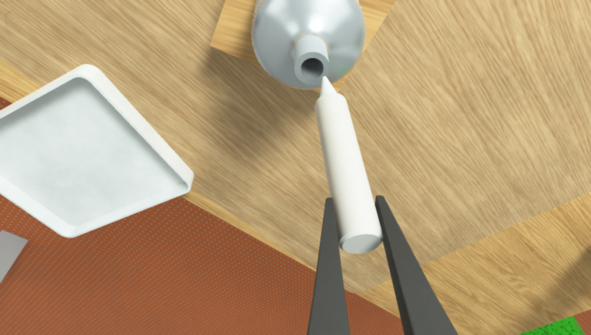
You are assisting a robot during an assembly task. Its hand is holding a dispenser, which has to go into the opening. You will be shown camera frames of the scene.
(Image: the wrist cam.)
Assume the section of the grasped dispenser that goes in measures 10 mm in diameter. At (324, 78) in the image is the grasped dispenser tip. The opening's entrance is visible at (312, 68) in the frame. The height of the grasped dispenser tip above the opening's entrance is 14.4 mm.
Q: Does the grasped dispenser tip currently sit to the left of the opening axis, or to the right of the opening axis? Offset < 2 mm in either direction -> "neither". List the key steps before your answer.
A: Leading end at (324, 78), opening at (312, 68)
Gap along the axis ≈ 14.4 mm
Pushed straight in, it lands at (322, 64)
Its miss has a component of 10.6 px right
Scale that way ≈ 2.04 px/mm
Offset = 10.6 / 2.04 = 5.2 mm
Final answer: right

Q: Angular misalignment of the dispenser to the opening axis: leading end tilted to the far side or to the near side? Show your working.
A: If it were straight, the dispenser would be seen about 28° from end-on
It's seen about 36° from end-on
Its tail end leans 36 - 28 = 8° to the far side, so its leading end points to the near side
Final answer: near side

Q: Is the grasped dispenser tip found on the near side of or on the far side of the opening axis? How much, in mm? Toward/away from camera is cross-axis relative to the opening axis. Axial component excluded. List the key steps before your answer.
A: Leading end at (324, 78), opening at (312, 68)
Gap along the axis ≈ 14.4 mm
Pushed straight in, it lands at (322, 64)
Its miss has a component of 3.0 px to the near side
Scale that way ≈ 1.88 px/mm
Offset = 3.0 / 1.88 = 1.6 mm
Final answer: 1.6 mm to the near side

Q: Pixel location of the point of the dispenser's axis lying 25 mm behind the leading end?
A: (332, 113)

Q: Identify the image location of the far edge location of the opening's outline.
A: (313, 78)

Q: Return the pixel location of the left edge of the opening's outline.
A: (300, 70)

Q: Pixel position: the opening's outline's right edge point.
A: (323, 66)

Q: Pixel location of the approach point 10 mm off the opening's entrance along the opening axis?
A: (313, 78)

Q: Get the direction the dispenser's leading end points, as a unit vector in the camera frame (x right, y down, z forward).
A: [-0.08, -0.74, 0.67]

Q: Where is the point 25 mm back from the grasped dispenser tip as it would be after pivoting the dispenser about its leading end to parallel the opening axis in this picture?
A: (328, 107)
